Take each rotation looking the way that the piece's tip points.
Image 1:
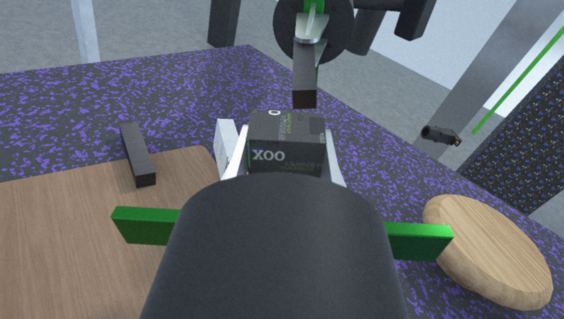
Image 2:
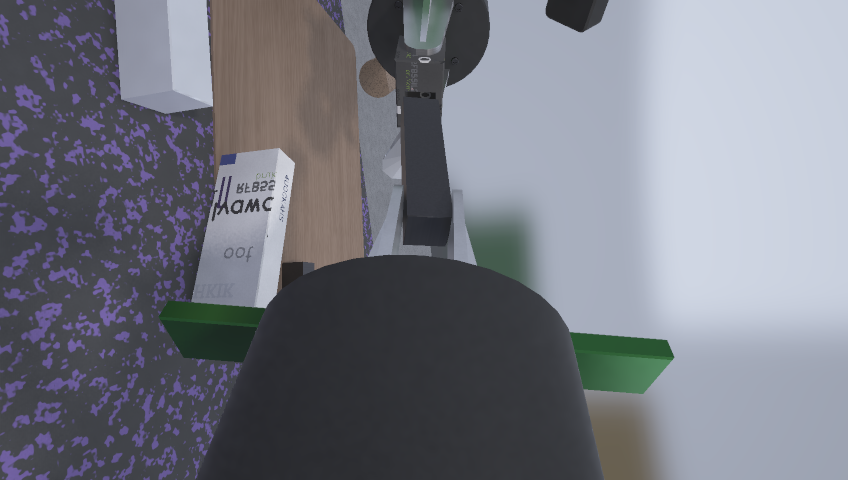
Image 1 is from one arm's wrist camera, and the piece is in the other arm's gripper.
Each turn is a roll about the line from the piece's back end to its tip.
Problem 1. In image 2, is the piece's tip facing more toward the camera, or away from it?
away
